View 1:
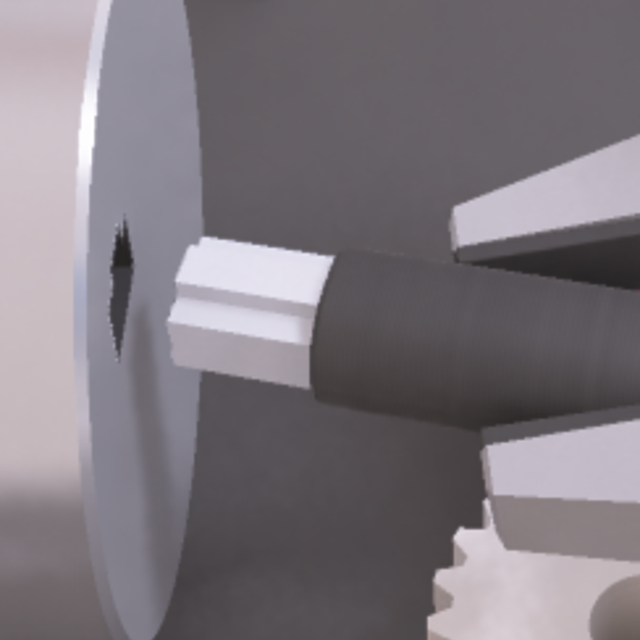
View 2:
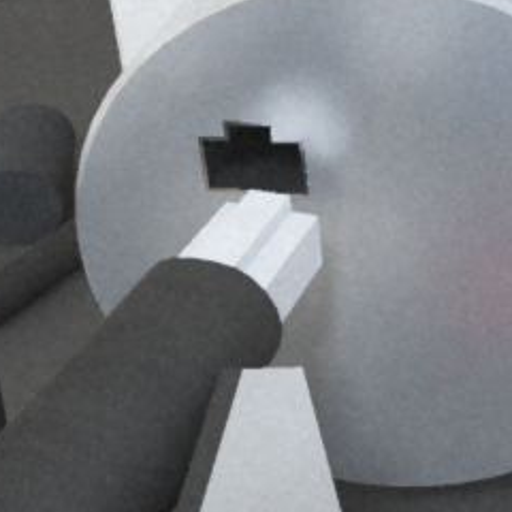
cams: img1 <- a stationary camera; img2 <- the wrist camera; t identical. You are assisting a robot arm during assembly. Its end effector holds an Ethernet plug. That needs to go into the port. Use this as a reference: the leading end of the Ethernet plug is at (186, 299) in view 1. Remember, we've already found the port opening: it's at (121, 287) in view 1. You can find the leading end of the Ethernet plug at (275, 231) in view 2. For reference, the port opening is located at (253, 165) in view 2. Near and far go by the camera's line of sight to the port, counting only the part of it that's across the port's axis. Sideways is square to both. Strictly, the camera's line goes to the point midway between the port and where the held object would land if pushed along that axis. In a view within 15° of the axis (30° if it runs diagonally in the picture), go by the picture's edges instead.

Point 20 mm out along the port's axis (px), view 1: (323, 288)
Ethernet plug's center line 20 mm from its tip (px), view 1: (378, 332)
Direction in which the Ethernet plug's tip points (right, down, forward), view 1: [-0.95, -0.13, 0.27]
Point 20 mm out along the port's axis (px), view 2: (204, 265)
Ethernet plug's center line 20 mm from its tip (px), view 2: (190, 340)
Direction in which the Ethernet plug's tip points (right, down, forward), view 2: [0.29, -0.43, 0.86]
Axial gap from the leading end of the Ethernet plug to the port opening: 5.6 mm
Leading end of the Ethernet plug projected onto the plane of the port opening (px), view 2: (285, 205)
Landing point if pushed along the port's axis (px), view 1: (132, 299)

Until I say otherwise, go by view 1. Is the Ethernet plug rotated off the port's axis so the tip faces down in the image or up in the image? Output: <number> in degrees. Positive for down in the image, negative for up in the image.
-9

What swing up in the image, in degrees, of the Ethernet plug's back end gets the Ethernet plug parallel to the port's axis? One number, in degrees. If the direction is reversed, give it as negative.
9

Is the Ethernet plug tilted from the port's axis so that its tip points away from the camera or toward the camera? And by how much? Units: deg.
8° away

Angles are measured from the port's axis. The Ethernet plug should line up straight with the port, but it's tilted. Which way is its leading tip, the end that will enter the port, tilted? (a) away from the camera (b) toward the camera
a

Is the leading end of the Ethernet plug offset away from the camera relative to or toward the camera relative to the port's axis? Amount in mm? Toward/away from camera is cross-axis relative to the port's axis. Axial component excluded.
6.5 mm away
